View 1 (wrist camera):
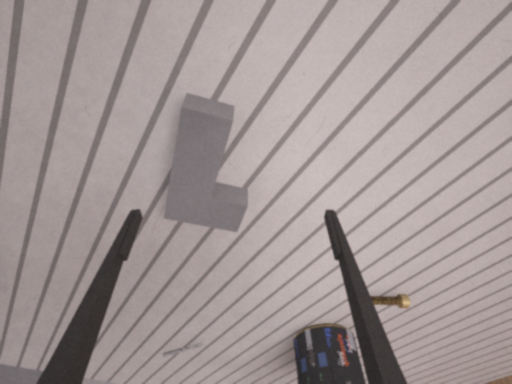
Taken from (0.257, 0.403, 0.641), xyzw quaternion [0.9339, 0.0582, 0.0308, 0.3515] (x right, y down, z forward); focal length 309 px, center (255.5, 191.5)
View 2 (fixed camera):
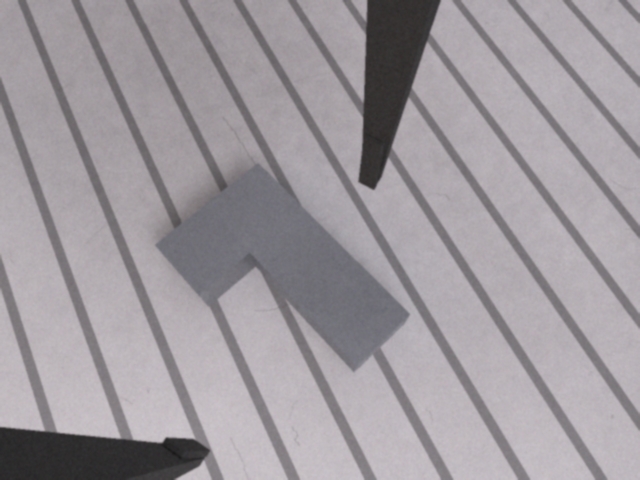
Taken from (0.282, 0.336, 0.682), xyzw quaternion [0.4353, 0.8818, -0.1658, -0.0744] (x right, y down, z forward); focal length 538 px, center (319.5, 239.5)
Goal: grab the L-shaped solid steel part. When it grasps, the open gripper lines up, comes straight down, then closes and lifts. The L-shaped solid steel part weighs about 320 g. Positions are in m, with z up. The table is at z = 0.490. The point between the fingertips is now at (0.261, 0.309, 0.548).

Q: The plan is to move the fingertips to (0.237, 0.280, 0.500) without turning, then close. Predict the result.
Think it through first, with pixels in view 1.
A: Open fingertips: (125, 186) and (257, 186)
Their height above the table: 0.010 m
Way in: clear.
The fingers overlap it by 0.006 m from their tips.
Width at the pads: 0.026 m
Once gripped, the pads press on it about 15° from head-on.
Weight: about 320 g
Center of mass: (203, 177), 0.008 m horizontally from the middle of where it's gripped
The pads can hold that.
Answer: It's held firmly, and lifts cleanly.

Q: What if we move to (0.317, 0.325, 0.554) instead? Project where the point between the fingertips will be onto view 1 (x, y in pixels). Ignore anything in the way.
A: (377, 207)

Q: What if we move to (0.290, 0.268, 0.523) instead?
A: (278, 234)

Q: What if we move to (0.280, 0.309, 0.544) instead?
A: (277, 209)

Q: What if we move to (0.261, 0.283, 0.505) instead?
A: (232, 190)

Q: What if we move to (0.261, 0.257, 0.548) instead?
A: (225, 279)

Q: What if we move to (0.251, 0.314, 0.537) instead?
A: (213, 185)

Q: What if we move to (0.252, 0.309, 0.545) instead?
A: (214, 206)

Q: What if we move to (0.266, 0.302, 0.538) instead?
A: (243, 209)
